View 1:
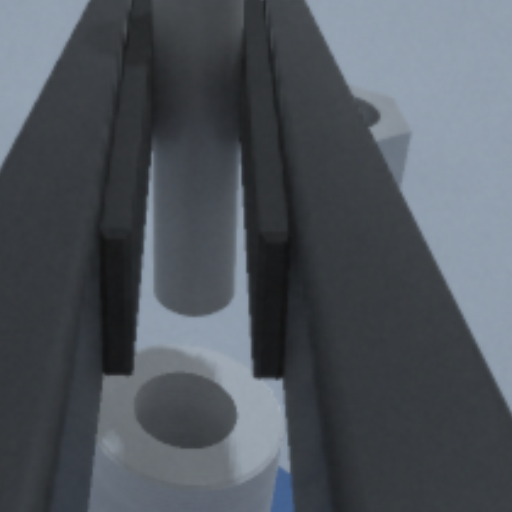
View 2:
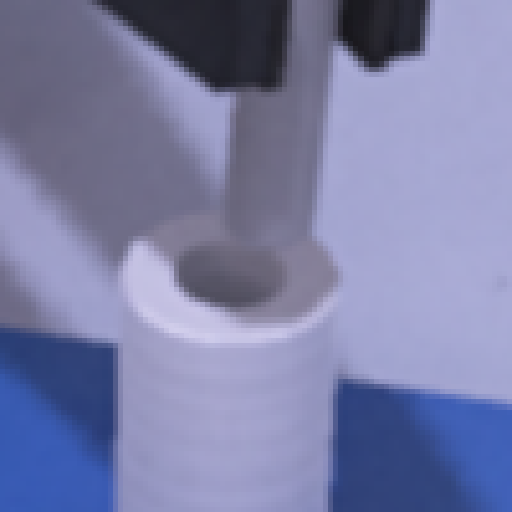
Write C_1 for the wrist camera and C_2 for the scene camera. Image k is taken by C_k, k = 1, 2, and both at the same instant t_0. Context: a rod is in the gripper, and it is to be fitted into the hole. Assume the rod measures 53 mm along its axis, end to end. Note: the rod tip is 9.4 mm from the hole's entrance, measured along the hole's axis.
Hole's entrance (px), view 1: x=185, y=408
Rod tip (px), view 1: x=194, y=294
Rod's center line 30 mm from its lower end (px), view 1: x=197, y=43
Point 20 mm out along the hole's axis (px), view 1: x=207, y=243
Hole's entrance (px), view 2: x=230, y=273
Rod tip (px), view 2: x=267, y=229
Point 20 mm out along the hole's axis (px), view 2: x=237, y=98
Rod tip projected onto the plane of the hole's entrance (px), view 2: x=263, y=310
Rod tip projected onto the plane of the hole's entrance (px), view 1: x=184, y=366
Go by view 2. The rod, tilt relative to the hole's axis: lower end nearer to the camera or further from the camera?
Nearer
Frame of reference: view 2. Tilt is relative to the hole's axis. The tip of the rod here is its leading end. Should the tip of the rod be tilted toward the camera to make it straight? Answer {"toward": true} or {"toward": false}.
{"toward": false}
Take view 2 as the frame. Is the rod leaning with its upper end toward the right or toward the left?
Its upper end is leaning toward the right.
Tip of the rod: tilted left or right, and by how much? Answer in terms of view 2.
Left by 3°
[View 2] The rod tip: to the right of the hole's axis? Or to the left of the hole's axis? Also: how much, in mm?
Right, 3 mm
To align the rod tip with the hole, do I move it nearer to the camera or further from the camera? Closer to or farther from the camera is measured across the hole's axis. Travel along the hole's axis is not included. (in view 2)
Further
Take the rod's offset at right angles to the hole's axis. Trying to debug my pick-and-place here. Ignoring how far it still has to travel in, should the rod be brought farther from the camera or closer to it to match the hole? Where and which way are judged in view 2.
Farther
